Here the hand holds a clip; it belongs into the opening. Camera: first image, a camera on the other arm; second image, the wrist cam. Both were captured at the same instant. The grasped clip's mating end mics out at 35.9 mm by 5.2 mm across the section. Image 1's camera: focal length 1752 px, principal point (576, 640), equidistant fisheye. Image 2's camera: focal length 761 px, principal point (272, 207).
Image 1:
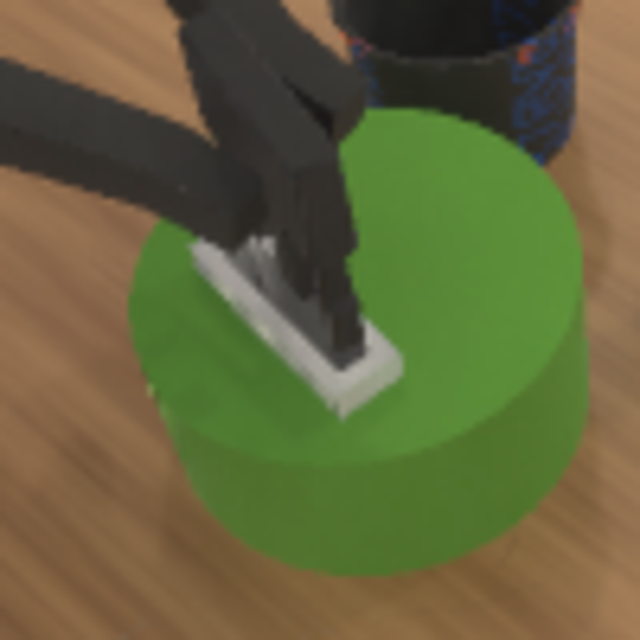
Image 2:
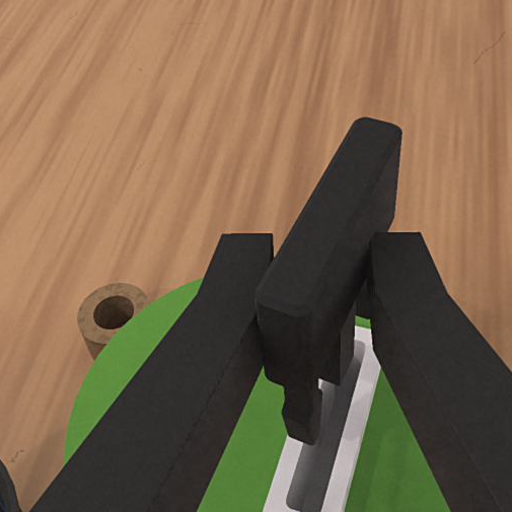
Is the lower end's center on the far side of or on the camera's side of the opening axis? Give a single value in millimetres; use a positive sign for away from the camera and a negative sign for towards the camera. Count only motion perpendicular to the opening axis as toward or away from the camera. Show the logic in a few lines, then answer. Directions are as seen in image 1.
Image 1: lower end at (305, 283), opening at (291, 297)
Image 2: lower end at (334, 367), opening at (328, 418)
Let g be the gap along the axis, d the offset away from image 1's camera, and s the offset to the right in image 1
s ≈ 2.9 mm
In image 1 it looks 1.7 mm out along the axis: 0.64 g + 0.77 d - 0.01 s = 1.7
In image 2 it looks 9.3 mm out along the axis: 0.45 g - 0.7 d + 0.56 s = 9.3
Solving: g = 9.0 mm, d = -5.2 mm
Answer: -5.2
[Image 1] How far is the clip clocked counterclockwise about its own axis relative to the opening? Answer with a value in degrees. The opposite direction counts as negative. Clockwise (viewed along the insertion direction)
-7
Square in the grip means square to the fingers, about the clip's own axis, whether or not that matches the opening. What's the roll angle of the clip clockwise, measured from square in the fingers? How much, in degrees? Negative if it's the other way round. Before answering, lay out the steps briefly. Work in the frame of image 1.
Across its lower end, its midline runs from (291, 290) to (318, 275)
Square in the fingers, that would run from (295, 293) to (314, 272)
So it's rolled about 23° clockwise
Answer: 23
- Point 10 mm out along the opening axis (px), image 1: (280, 260)
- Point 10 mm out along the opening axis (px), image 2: (328, 392)
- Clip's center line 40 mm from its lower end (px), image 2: (334, 229)
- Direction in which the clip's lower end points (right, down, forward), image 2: [0.06, 0.67, 0.74]
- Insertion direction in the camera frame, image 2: [0.06, 0.67, 0.74]
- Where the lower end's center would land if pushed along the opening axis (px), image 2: (333, 391)
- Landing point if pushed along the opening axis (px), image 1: (314, 316)
